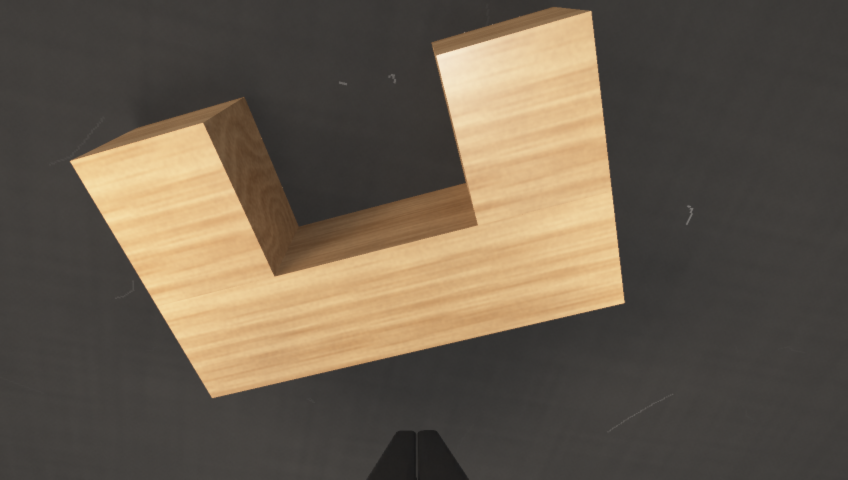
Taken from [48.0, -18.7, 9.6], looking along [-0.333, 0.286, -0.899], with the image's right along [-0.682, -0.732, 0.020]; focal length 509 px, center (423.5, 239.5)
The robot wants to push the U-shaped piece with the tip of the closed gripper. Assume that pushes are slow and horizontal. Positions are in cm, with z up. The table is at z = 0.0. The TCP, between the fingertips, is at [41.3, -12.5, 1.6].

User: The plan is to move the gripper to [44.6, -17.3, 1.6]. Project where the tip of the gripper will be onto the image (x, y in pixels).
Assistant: [487, 217]

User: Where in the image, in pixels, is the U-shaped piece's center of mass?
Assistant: [379, 230]

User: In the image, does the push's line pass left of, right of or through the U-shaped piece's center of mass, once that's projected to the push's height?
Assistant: Right of it

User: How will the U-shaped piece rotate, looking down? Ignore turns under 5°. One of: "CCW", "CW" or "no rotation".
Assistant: CCW
